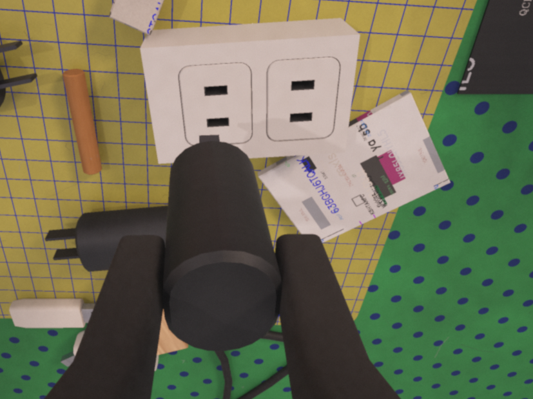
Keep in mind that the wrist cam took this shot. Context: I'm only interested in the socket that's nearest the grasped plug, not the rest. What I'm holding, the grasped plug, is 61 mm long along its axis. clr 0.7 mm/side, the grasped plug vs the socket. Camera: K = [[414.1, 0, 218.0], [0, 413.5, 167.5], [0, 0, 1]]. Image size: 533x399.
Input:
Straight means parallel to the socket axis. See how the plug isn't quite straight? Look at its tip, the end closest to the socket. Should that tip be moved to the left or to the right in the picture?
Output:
Right
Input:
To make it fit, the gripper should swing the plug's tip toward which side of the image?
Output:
Right
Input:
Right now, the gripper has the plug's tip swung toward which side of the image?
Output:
Left
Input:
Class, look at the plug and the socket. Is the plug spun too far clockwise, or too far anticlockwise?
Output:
clockwise
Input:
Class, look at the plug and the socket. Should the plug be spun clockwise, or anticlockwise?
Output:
anticlockwise
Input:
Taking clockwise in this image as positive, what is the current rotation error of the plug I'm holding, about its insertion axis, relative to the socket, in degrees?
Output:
+3°
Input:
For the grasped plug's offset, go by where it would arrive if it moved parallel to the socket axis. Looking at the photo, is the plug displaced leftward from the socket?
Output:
Yes
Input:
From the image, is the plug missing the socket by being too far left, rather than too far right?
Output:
Yes
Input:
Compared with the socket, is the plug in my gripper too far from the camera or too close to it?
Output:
It's too far from the camera.
